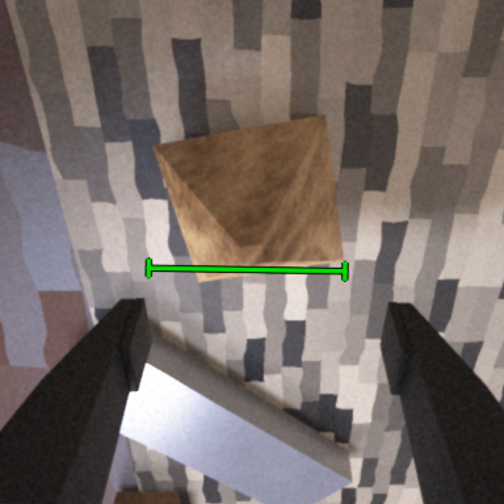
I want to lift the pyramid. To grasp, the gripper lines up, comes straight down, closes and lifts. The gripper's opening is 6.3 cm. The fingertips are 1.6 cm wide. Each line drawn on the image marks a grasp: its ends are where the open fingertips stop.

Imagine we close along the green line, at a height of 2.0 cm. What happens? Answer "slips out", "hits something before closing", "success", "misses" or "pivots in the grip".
slips out
